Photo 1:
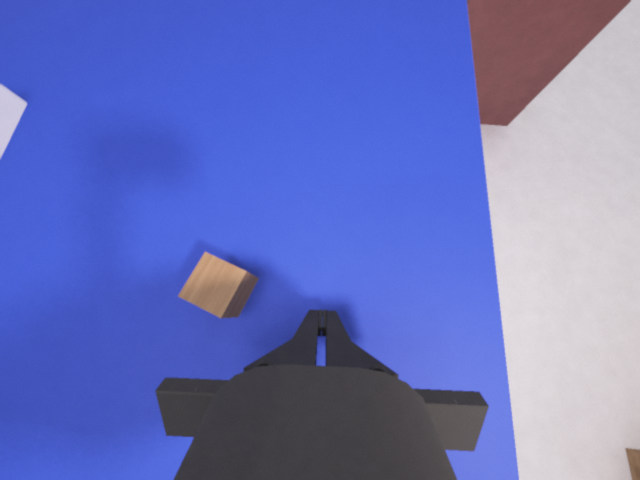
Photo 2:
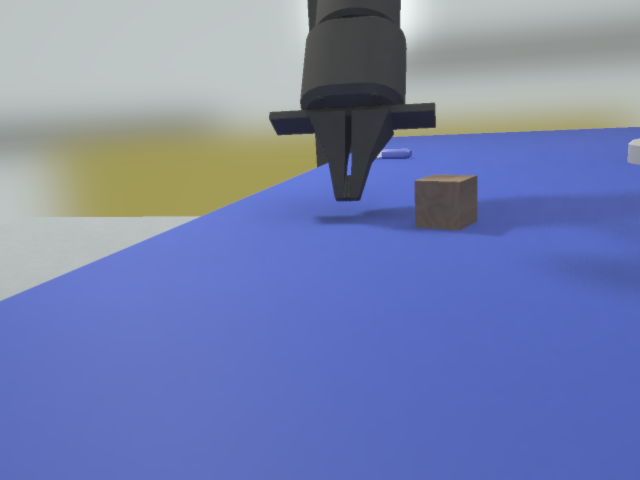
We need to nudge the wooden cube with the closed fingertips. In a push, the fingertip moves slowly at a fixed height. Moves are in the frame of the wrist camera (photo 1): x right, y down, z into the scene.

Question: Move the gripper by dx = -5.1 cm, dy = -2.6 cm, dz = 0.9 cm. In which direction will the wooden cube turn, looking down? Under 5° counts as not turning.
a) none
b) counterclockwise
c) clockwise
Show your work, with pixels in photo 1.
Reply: The push goes from (322, 313) to (237, 265).
In photo 1, it goes mostly left.
The center of mass is at (222, 286).
The push's line passes above the center of mass.
Pushing left, above the center of mass, turns it counterclockwise.
Answer: b
